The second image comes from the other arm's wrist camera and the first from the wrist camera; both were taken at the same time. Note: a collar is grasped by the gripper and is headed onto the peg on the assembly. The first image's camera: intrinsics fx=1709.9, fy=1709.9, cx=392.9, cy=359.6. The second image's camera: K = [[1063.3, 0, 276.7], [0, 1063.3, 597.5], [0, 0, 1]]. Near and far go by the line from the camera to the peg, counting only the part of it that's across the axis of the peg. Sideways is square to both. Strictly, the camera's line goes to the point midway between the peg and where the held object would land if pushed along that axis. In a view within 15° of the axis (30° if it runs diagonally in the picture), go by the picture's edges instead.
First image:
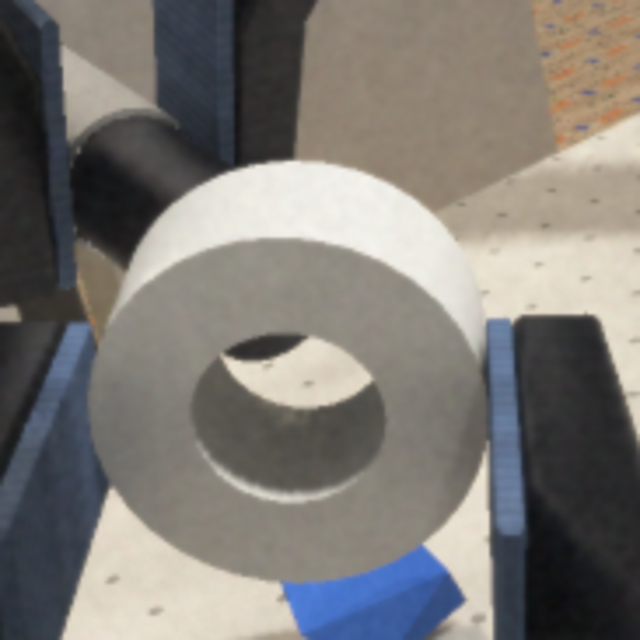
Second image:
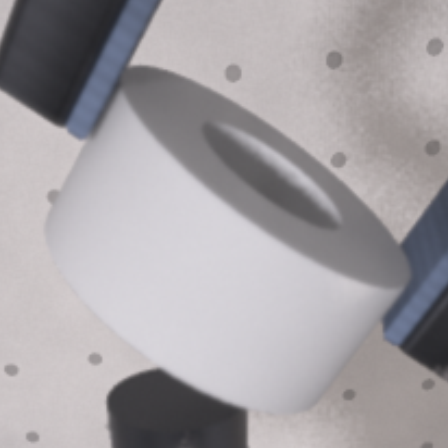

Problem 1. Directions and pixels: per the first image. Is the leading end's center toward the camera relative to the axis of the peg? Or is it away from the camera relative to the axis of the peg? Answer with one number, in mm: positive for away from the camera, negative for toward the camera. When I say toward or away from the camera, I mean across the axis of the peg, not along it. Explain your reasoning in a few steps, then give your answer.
The first image: leading end at x=302, y=330, peg at x=267, y=287
The second image: leading end at x=190, y=306, peg at x=176, y=396
Let g be the gap along the axis, d the offset away from the first image's camera, and s the offset downward in the first image
s ≈ 1.3 mm
In the first image it looks 5.1 mm out along the axis: 0.59 g + 0.8 d - 0.01 s = 5.1
In the second image it looks 9.6 mm out along the axis: 0.89 g + 0.37 d + 0.26 s = 9.6
Solving: g = 11.2 mm, d = -1.9 mm
So: -1.9

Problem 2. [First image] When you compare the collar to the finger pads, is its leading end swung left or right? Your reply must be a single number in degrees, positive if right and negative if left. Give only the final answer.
0

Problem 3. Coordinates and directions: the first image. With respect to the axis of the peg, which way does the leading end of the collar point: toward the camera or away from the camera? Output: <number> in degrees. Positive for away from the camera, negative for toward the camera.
24

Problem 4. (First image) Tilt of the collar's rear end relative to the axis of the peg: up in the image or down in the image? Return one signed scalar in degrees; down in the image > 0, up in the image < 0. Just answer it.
24
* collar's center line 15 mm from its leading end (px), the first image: x=289, y=410
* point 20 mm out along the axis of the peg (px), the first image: x=371, y=365
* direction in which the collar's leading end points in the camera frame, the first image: [0.03, -0.48, 0.88]
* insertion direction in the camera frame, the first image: [-0.53, -0.39, 0.75]
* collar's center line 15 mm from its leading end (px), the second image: x=265, y=189
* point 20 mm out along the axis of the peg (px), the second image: x=164, y=223
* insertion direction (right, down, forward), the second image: [0.01, 0.79, 0.61]
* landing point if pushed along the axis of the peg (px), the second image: x=196, y=399
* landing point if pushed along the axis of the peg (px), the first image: x=247, y=288

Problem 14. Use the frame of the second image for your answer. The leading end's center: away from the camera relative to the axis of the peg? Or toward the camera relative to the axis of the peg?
toward

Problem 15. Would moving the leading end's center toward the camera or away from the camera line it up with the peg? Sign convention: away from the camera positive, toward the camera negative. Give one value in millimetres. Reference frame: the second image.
0.9
